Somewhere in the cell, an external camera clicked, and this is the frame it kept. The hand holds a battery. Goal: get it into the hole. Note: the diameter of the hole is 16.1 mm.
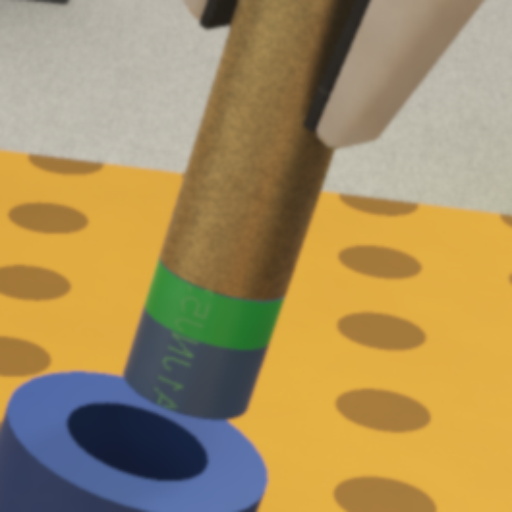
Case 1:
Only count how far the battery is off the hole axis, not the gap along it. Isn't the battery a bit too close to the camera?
No

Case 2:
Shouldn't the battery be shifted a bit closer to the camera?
Yes

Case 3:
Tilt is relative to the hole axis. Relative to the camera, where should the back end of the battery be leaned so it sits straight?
Toward the camera

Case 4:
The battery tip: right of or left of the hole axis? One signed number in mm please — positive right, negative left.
3

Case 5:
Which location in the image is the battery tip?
(184, 392)

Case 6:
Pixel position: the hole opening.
(137, 440)

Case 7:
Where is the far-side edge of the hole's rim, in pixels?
(148, 410)

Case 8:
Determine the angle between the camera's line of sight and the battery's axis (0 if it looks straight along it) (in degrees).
69 degrees

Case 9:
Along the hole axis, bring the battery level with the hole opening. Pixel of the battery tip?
(172, 426)

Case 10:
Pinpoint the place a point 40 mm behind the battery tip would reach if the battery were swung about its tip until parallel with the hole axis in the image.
(301, 61)
